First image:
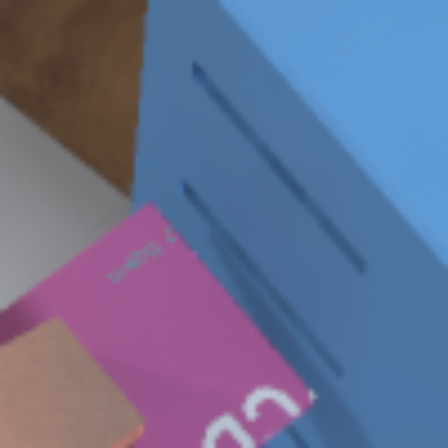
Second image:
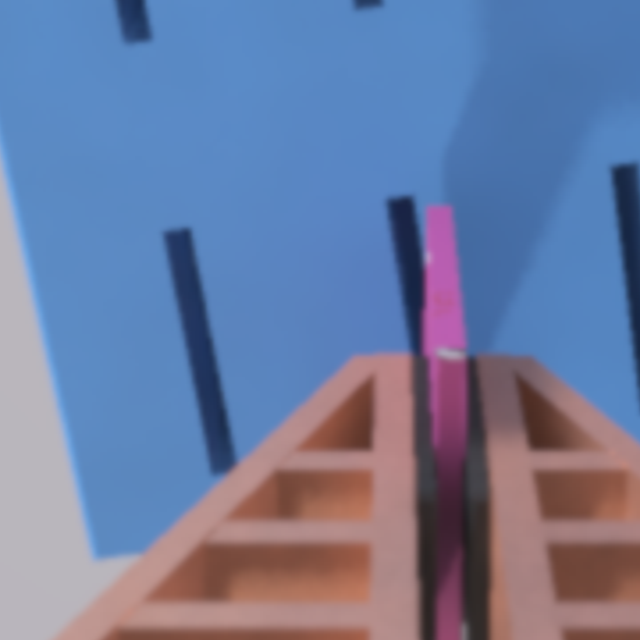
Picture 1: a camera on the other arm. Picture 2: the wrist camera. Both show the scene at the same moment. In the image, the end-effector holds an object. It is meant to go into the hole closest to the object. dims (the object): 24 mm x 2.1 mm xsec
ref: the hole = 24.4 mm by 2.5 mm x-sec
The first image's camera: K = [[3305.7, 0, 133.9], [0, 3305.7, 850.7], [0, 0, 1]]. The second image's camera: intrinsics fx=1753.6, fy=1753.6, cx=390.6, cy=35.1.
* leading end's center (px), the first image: (232, 302)
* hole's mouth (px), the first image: (260, 278)
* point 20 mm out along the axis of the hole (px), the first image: (86, 392)
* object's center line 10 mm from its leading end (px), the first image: (150, 364)
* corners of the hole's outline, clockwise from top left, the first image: (181, 175), (343, 368), (340, 381), (180, 189)
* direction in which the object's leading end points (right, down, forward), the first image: [0.76, -0.61, 0.24]
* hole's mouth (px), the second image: (419, 322)
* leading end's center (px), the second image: (437, 336)
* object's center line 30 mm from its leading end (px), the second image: (448, 502)
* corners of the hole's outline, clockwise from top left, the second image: (384, 198), (413, 194), (453, 442), (425, 445)
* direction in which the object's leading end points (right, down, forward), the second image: [0.00, -0.22, 0.97]
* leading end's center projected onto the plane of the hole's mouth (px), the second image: (436, 321)
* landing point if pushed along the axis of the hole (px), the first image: (259, 285)

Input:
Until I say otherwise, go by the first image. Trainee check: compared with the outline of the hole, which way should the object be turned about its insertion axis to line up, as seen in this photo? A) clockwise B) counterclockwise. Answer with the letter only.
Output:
B

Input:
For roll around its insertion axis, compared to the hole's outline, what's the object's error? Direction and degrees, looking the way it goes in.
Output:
Clockwise 9°

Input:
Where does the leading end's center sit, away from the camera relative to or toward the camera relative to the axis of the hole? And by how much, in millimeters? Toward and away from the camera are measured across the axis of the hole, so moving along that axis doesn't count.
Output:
away, 1.4 mm

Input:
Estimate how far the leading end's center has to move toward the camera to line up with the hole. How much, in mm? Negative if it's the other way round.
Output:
+1.4
